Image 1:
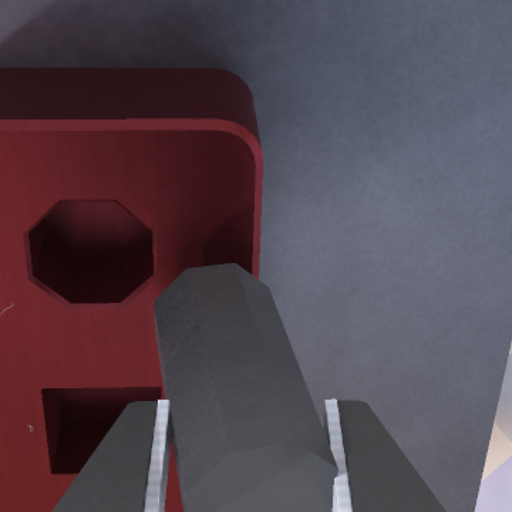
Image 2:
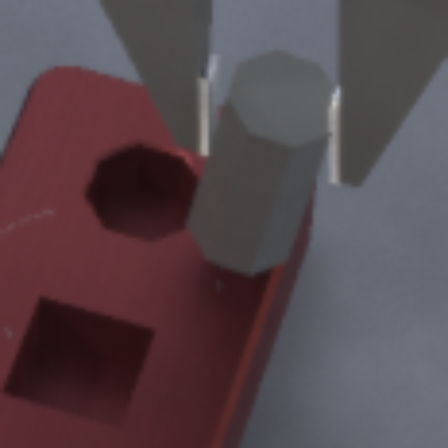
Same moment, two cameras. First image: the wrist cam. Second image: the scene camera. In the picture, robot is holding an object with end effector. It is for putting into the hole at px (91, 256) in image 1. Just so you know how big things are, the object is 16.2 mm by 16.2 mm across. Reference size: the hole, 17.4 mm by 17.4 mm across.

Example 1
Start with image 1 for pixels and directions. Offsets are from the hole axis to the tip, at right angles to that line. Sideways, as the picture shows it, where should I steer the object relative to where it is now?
Further left
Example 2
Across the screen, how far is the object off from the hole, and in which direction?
18 mm to the right
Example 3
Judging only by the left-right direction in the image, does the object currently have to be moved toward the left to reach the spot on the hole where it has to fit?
Yes
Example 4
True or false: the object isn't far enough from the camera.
False
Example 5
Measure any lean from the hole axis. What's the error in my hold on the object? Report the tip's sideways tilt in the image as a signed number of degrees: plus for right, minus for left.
-8°
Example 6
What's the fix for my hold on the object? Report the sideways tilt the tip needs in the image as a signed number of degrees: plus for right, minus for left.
8°
